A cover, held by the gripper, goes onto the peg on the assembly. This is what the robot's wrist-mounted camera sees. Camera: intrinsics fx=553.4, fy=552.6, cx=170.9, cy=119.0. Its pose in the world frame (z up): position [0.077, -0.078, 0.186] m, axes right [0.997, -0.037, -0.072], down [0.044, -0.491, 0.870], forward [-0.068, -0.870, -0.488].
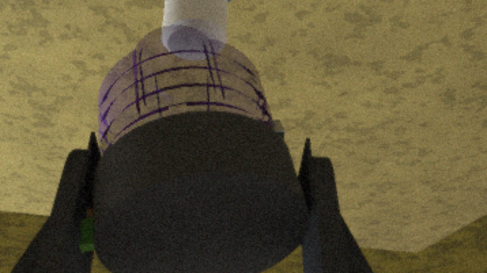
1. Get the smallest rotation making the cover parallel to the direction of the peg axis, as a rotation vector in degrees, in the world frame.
[14, -11, 0]

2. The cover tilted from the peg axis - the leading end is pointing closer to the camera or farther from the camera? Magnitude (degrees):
farther, 14°

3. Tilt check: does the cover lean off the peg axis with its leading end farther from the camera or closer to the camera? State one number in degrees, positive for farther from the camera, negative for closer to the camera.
14

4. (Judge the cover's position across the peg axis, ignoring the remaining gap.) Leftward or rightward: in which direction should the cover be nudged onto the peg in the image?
Rightward

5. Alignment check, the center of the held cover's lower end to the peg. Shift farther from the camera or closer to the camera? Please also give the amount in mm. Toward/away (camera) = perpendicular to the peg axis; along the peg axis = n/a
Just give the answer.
farther, 1.0 mm

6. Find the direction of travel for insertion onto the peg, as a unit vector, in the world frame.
[0.00, 0.00, -1.00]

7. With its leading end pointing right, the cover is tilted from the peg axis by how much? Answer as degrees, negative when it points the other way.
-10

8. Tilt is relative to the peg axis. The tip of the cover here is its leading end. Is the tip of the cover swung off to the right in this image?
No.

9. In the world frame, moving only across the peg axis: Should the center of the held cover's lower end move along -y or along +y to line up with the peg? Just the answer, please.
-y

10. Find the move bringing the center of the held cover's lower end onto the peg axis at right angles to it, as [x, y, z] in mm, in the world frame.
[5.8, -1.4, 0.0]

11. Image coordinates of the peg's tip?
(193, 44)

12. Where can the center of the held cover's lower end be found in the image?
(173, 57)

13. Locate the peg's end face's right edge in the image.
(220, 46)

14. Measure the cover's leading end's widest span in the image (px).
82 px

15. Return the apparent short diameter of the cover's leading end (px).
62 px

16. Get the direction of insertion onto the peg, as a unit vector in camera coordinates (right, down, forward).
[0.07, -0.87, 0.49]

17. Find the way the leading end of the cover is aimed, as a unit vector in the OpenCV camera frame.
[-0.10, -0.72, 0.68]

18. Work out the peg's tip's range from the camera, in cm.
17.2 cm

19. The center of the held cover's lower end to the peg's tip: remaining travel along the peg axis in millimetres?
6.1 mm

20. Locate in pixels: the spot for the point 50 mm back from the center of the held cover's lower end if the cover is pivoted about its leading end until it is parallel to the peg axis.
(159, 216)

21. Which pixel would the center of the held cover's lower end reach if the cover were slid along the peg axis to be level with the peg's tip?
(174, 41)
